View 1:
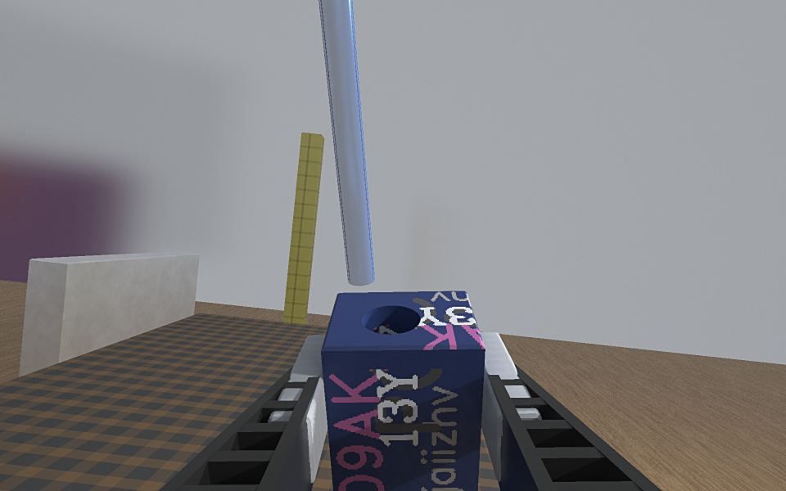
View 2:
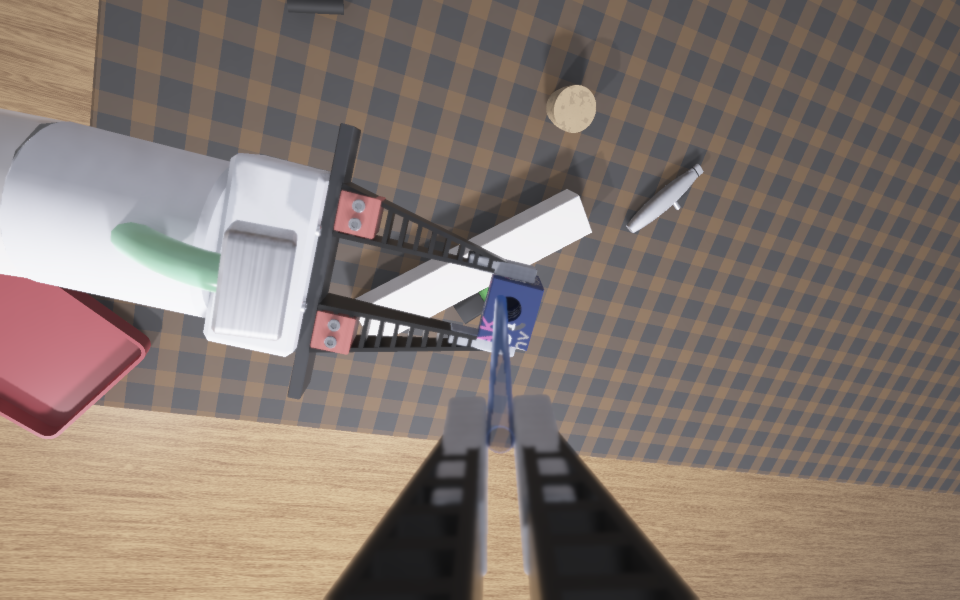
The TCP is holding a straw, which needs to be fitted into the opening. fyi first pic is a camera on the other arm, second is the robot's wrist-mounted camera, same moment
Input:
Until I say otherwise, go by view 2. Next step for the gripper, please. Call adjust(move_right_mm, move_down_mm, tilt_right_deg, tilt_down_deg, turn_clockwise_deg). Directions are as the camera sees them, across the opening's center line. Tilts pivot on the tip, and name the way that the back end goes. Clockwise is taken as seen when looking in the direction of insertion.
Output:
adjust(3.5, 6.2, 0, 2, 0)
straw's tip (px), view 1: (361, 280)
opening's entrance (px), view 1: (391, 319)
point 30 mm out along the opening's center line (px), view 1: (387, 170)
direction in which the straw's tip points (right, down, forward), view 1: [0.06, 0.94, 0.34]
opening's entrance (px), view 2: (508, 309)
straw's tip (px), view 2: (500, 300)
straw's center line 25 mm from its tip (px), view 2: (500, 311)
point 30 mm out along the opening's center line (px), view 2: (509, 325)
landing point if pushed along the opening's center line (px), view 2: (500, 295)
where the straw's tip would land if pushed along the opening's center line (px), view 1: (364, 332)
